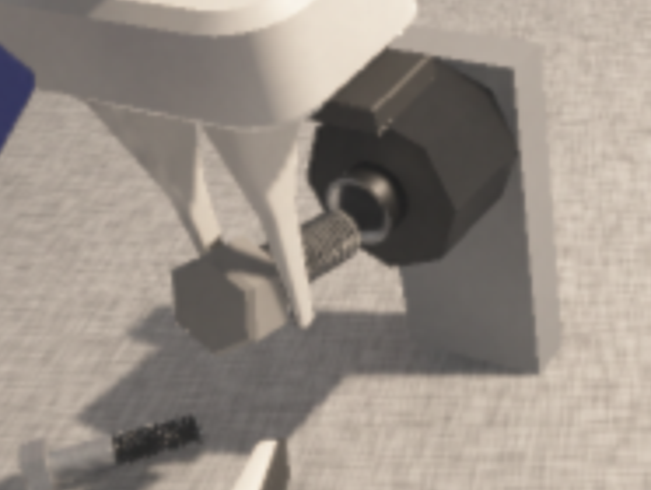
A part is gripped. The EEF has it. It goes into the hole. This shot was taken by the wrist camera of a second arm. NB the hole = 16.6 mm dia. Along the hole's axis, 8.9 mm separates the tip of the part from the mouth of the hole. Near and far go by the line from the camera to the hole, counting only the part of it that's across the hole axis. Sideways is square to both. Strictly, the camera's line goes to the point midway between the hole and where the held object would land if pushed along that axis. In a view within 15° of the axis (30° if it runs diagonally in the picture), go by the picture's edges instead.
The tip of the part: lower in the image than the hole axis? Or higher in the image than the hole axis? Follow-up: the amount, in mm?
1 mm lower
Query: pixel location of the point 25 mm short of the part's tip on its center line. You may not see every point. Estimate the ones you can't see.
(291,261)
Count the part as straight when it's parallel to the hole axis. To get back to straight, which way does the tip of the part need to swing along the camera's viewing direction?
Toward the camera
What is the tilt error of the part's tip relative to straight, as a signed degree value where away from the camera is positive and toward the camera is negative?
+14°
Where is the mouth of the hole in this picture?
(358,211)
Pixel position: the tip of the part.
(338,234)
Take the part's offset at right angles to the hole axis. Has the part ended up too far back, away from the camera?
Yes
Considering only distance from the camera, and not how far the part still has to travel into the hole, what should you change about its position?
Move it closer to the camera
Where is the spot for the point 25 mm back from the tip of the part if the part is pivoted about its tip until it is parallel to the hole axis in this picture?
(287,280)
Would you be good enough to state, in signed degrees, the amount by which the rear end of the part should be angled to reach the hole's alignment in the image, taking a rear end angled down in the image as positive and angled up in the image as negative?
+7°
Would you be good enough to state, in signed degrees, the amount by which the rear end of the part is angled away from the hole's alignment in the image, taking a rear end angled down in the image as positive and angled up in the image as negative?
-7°
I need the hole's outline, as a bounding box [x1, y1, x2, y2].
[334, 186, 381, 235]
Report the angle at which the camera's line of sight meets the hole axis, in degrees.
48
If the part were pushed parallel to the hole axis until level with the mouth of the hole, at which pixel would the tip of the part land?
(355,219)
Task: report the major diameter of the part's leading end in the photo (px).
49
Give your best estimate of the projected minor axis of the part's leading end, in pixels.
40
